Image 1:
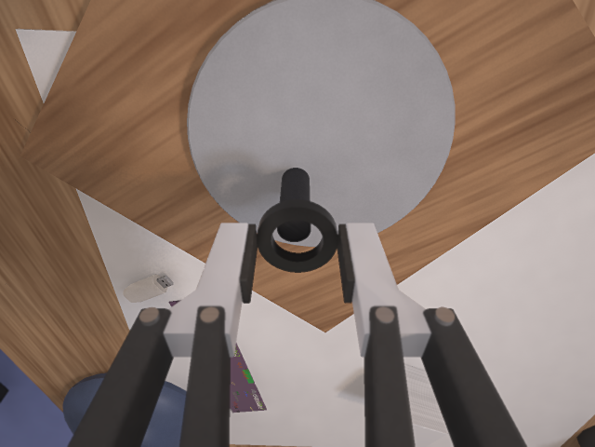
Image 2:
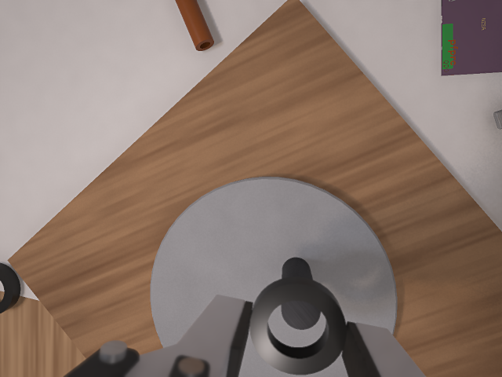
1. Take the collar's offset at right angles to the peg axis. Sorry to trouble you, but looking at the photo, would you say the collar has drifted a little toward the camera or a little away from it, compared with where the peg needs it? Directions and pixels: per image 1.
toward
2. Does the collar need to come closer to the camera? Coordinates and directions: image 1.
No.
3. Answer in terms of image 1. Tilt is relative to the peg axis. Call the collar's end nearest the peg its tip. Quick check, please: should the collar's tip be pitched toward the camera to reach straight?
Yes
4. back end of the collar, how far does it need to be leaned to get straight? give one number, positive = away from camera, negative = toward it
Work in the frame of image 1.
+3°
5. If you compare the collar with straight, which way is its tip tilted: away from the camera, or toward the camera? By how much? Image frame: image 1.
Away from the camera, 3 degrees
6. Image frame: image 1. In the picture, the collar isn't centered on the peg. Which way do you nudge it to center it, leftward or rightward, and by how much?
Leftward, 1 mm
